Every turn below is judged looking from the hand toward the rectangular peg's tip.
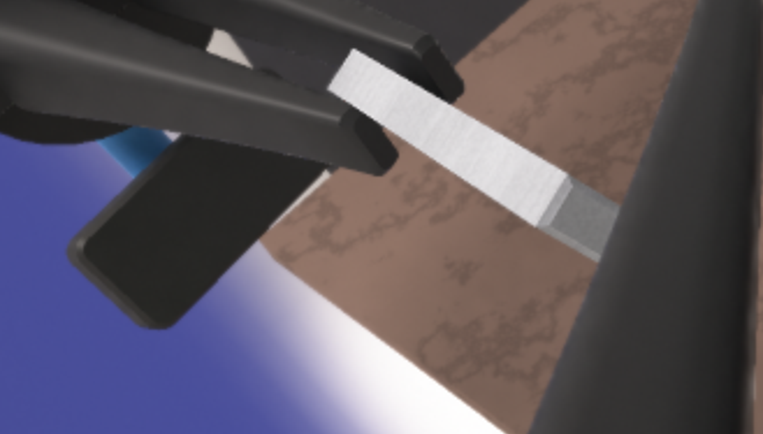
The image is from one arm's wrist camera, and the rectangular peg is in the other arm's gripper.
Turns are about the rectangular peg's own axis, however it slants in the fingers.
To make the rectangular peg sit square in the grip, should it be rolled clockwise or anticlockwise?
anticlockwise

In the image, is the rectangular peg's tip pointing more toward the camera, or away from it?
toward
